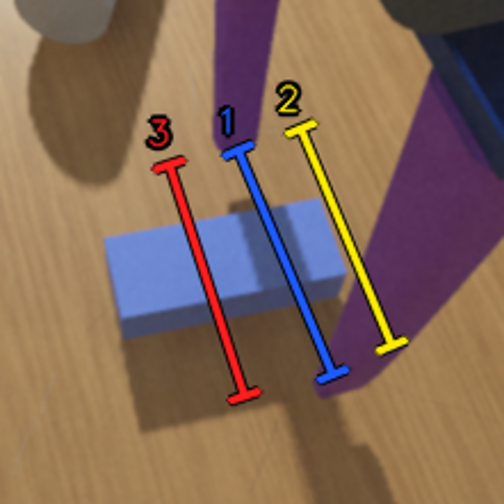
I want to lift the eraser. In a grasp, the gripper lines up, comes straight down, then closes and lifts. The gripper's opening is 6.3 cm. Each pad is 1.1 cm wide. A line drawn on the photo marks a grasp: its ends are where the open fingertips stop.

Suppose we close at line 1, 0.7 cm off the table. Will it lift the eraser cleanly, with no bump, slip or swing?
Yes.
